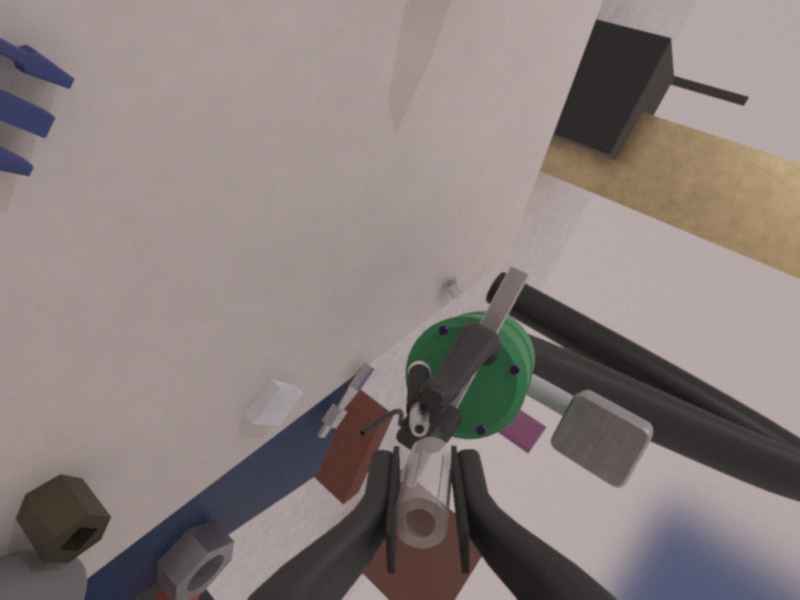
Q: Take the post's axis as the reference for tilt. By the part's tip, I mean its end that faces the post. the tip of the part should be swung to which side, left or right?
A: left
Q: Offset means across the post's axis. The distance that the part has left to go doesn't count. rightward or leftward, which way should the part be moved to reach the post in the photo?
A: leftward
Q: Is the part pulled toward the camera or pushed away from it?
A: pushed
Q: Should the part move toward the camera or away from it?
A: toward
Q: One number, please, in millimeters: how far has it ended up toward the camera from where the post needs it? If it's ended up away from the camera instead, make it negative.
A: -1 mm
